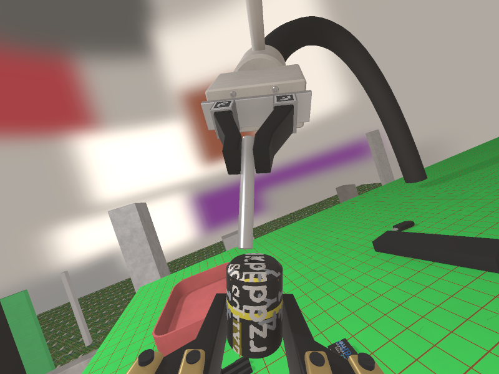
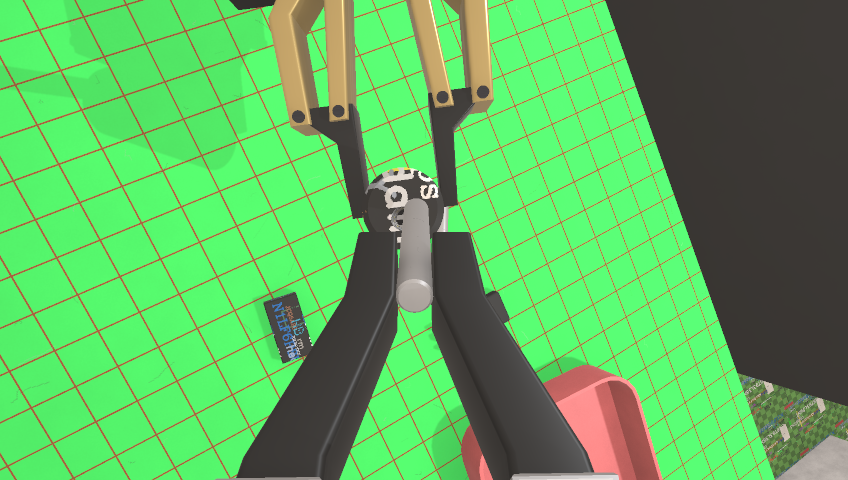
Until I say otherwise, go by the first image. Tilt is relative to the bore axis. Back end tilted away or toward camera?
away
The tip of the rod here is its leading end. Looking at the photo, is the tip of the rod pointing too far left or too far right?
It's pointing too far left.
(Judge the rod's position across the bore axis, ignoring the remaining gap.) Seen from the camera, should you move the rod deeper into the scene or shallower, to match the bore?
Deeper
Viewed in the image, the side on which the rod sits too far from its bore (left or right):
Left
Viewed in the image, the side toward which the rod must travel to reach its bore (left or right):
Right
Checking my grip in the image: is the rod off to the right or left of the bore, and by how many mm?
Left, 5.0 mm
